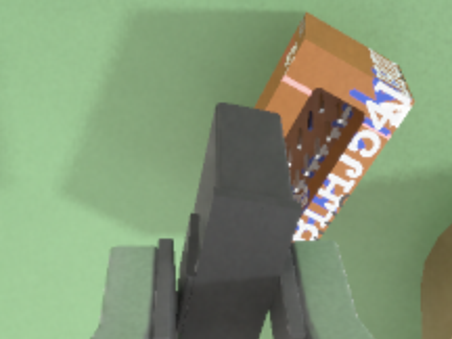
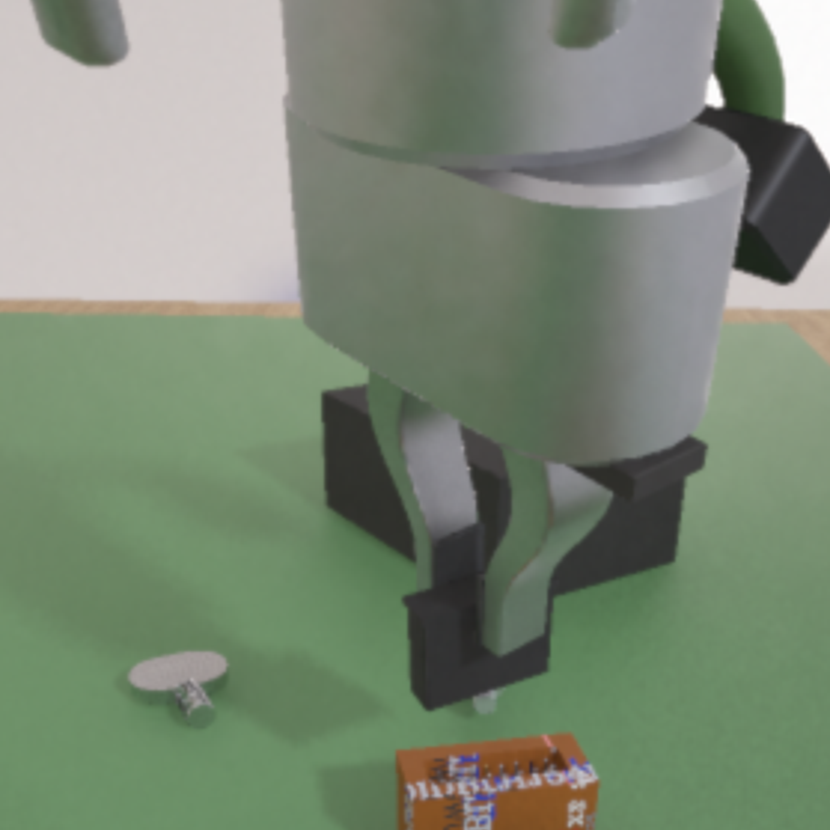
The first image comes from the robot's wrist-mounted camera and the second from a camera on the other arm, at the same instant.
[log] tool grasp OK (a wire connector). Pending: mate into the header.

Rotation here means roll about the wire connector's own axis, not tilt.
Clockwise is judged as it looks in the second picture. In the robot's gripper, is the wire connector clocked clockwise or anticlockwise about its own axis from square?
Clockwise
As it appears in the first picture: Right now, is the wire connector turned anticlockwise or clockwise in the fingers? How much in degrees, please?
12° clockwise
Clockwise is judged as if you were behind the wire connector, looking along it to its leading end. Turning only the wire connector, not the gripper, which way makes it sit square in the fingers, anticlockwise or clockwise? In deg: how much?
12° anticlockwise
